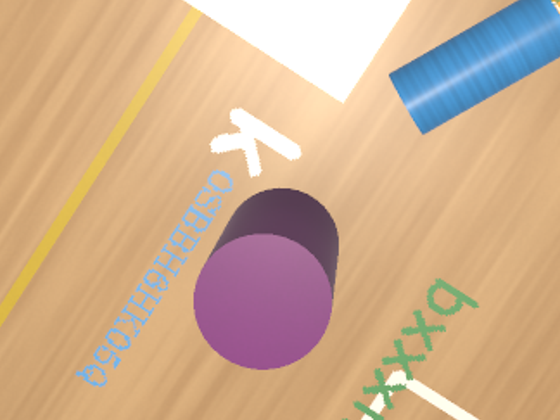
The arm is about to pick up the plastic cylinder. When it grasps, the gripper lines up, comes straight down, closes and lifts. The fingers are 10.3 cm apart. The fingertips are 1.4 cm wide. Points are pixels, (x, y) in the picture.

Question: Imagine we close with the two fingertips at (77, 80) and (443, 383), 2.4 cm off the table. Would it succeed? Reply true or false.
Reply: true
